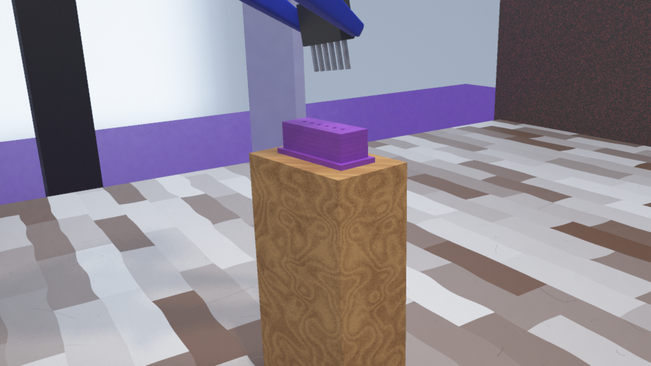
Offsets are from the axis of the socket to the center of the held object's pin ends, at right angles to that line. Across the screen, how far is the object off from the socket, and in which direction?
4.3 mm to the right
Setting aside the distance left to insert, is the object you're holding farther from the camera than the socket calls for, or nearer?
Nearer
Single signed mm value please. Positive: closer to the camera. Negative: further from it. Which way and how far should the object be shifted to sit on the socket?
-4.9
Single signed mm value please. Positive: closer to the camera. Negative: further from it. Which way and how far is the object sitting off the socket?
4.9
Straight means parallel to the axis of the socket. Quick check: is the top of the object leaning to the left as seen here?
Yes.
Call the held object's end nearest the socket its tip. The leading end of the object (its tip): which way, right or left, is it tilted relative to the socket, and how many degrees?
Right, 7°
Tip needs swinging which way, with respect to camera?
Away from the camera.
